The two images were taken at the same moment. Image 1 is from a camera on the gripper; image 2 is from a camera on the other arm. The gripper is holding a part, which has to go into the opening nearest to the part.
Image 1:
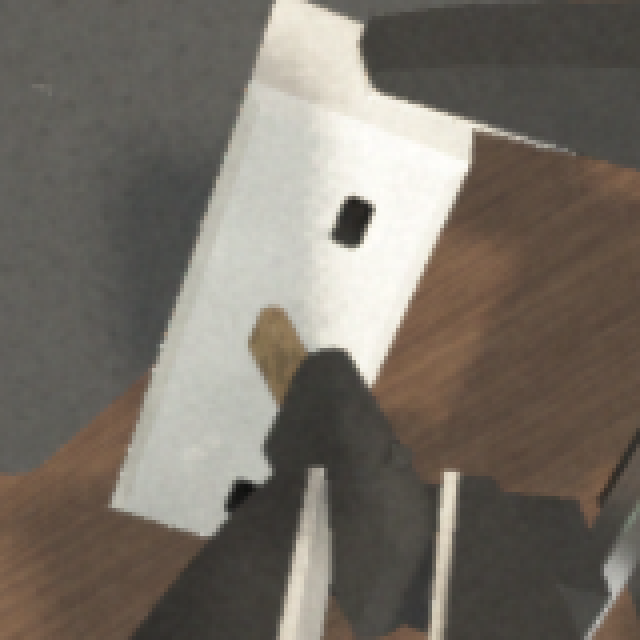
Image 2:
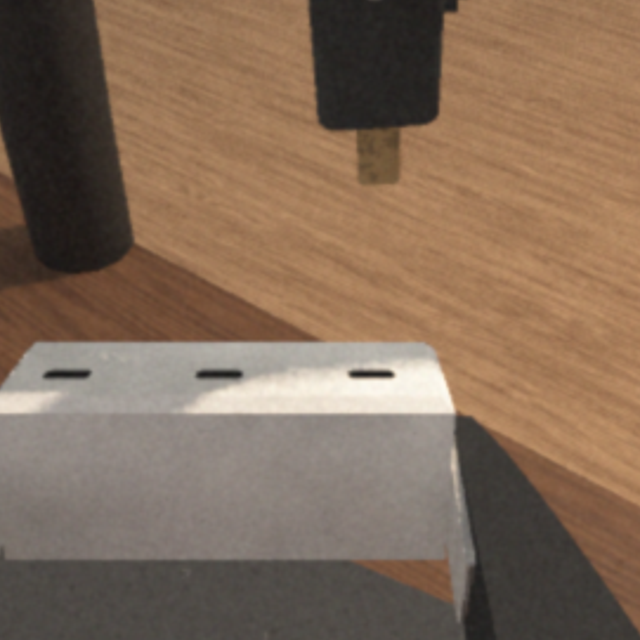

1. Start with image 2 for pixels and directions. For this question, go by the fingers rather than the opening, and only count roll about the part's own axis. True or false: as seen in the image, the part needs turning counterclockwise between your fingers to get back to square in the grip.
True
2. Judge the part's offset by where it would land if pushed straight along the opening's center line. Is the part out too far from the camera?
Yes
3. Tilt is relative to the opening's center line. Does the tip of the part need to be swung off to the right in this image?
No.
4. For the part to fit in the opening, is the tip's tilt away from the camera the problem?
Yes
